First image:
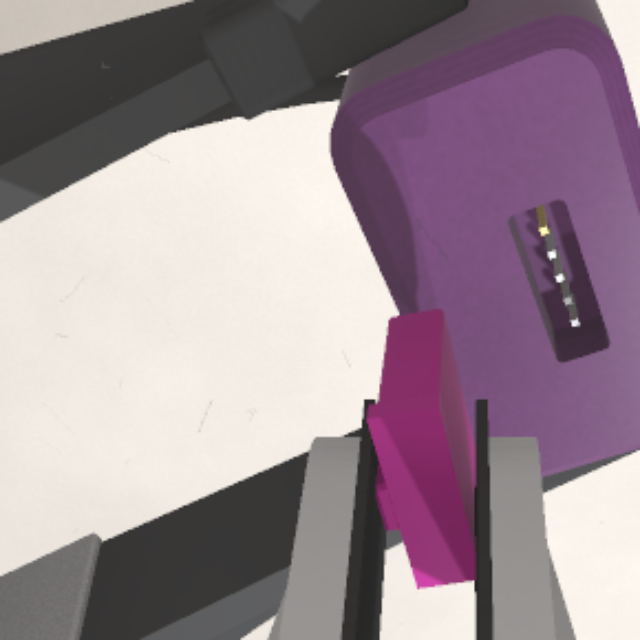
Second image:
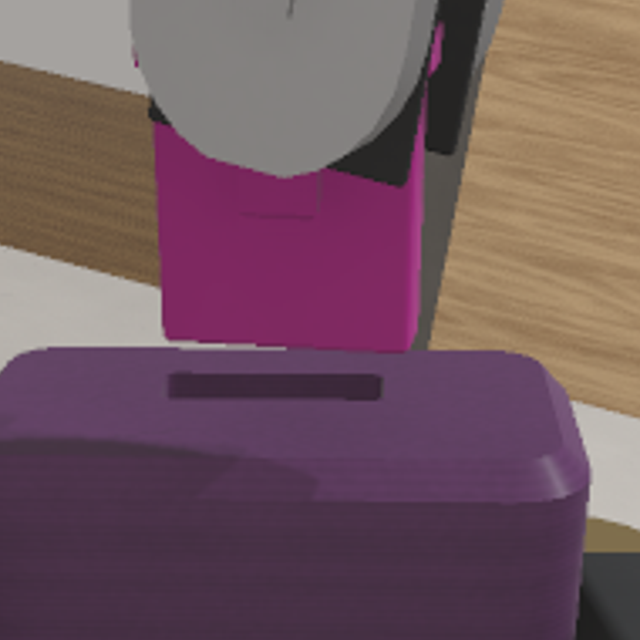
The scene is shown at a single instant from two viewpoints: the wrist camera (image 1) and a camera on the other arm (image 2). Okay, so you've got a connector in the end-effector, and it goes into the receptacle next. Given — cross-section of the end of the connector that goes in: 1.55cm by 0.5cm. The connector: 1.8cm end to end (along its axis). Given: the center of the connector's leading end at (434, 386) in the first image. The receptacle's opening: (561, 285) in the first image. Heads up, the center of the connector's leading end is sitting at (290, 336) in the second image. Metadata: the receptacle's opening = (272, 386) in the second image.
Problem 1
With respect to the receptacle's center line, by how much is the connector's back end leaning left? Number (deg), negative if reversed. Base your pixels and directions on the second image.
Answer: 0
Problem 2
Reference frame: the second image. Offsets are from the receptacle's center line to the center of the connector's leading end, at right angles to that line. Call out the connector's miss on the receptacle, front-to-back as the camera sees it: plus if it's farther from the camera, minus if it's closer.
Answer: -13.4 mm
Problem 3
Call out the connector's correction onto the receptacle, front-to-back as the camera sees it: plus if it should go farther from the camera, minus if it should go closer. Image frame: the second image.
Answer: +13.4 mm
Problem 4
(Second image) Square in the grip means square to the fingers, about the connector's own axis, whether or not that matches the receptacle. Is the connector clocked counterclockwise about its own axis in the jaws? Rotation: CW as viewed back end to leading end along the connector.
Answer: yes
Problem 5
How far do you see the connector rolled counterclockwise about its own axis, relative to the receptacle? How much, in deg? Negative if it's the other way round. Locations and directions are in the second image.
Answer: -9
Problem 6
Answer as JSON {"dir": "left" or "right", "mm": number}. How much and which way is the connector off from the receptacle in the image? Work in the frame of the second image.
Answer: {"dir": "right", "mm": 1.2}
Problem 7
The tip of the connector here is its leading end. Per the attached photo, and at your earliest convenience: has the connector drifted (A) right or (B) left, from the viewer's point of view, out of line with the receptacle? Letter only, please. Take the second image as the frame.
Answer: A
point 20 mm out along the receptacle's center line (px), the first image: (578, 394)
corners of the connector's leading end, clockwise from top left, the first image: (387, 316), (443, 306), (476, 451), (426, 459)
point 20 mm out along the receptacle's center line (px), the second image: (270, 93)
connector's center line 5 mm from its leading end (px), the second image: (290, 256)
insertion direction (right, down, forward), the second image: [0.01, 0.85, 0.52]
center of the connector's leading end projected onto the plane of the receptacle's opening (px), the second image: (291, 455)
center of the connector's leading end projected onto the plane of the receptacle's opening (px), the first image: (436, 345)
